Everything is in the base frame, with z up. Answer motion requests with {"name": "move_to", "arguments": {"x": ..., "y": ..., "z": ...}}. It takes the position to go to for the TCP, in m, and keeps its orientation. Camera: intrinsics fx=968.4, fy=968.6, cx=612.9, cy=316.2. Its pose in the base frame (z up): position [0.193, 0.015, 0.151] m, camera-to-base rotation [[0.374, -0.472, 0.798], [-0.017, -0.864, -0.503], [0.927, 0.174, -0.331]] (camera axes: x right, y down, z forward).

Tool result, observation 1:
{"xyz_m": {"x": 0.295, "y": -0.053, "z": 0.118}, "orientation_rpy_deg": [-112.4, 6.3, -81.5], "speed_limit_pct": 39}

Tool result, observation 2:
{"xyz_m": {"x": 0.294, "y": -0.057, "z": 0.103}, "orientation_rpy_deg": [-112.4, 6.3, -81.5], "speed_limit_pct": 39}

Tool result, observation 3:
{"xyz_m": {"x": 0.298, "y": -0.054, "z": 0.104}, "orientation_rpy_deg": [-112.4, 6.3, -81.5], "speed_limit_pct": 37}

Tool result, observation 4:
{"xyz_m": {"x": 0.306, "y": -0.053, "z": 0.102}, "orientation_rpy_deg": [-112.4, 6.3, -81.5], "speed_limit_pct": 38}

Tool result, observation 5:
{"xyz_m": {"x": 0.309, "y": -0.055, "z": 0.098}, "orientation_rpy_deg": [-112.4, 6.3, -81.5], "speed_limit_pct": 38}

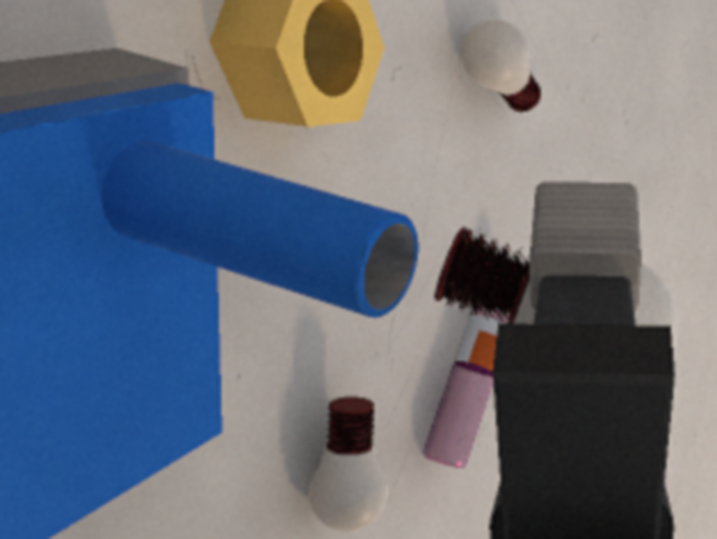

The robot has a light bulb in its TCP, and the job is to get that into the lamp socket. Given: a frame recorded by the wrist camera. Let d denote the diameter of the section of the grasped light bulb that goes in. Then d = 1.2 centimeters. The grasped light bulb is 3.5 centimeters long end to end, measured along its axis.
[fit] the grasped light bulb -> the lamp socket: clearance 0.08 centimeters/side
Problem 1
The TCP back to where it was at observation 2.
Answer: {"name": "move_to", "arguments": {"x": 0.294, "y": -0.057, "z": 0.103}}

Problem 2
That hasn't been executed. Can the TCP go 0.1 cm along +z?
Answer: {"name": "move_to", "arguments": {"x": 0.309, "y": -0.055, "z": 0.099}}

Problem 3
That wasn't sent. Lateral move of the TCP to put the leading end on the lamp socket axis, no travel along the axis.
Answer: {"name": "move_to", "arguments": {"x": 0.311, "y": -0.060, "z": 0.097}}
